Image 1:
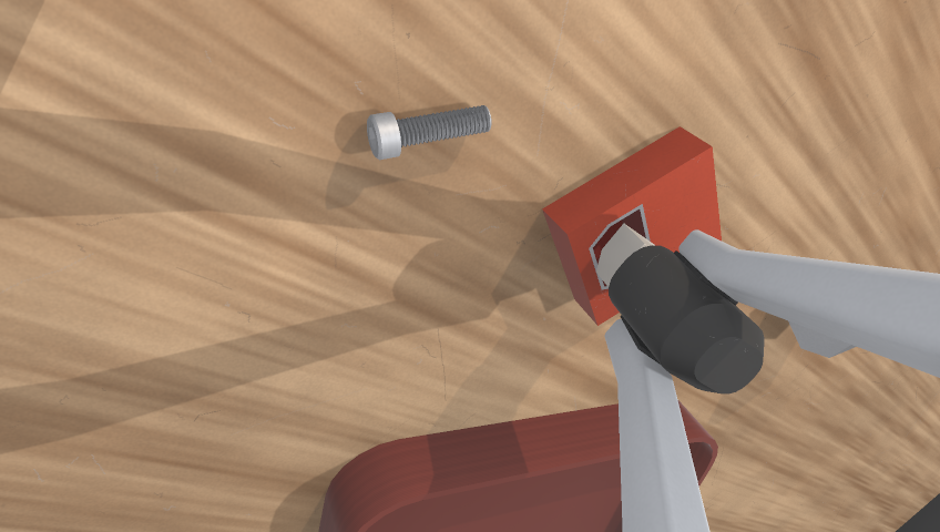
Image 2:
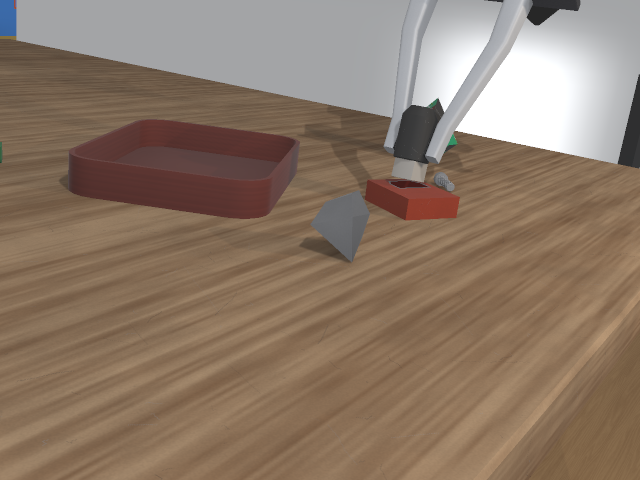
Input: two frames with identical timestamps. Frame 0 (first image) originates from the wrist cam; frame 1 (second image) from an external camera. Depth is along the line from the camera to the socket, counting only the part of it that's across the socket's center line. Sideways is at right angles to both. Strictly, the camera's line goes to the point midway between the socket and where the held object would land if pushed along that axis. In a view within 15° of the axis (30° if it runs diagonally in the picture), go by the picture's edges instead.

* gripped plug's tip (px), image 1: [632, 263]
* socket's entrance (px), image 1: [622, 253]
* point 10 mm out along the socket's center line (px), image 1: [644, 274]
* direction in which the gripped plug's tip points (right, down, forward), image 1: [-0.24, -0.48, 0.84]
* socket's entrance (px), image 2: [407, 184]
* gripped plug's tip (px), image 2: [406, 179]
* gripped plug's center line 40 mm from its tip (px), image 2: [421, 115]
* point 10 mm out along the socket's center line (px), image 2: [409, 168]
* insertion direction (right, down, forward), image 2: [-0.11, 0.95, 0.30]
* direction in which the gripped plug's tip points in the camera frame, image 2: [-0.21, 0.97, 0.12]
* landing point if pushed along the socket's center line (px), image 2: [405, 184]
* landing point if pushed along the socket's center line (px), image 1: [625, 256]
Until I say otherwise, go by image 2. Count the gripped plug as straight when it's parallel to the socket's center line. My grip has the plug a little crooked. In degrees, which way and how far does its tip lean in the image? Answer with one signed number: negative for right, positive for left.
4°
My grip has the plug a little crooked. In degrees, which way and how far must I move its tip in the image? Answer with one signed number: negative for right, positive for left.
-4°
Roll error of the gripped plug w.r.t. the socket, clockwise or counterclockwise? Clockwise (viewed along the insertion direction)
counterclockwise
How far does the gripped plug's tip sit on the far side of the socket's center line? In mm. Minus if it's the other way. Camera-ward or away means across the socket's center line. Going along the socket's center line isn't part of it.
-1
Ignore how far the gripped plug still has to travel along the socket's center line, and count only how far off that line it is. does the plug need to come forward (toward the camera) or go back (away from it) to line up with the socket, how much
back, 1 mm
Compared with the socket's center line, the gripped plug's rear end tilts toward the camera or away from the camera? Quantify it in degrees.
away, 11 deg
